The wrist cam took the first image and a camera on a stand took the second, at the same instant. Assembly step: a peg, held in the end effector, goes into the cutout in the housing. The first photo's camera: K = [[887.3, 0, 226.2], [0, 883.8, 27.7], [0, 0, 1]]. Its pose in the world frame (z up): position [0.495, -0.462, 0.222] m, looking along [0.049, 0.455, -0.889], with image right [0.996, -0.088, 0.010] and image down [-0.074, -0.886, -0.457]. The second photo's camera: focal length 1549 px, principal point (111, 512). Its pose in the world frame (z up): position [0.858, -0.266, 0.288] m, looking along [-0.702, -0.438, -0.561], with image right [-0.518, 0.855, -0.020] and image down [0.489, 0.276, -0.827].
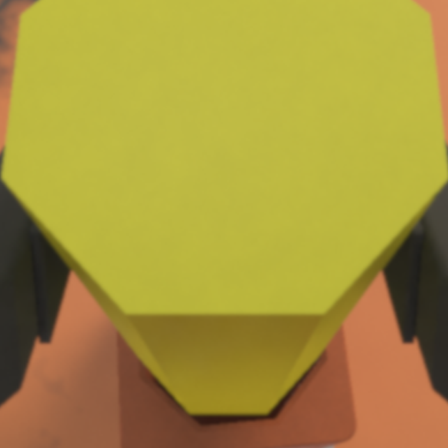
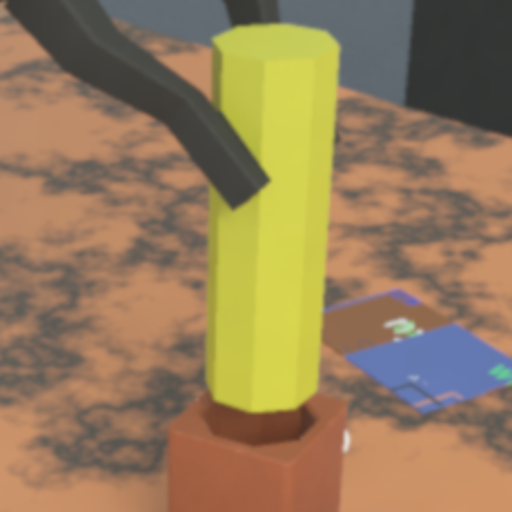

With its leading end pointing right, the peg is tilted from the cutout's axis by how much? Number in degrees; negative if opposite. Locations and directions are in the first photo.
+1
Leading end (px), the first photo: (228, 317)
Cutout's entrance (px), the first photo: (230, 327)
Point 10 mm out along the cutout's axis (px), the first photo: (231, 318)
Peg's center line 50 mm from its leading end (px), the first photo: (227, 252)
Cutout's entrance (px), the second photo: (258, 414)
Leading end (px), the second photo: (260, 385)
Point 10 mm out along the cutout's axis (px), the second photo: (259, 385)
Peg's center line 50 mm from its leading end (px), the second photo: (267, 225)
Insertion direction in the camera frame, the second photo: [0.02, 0.83, 0.56]
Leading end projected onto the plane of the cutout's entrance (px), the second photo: (259, 414)
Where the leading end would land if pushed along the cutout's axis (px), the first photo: (227, 326)
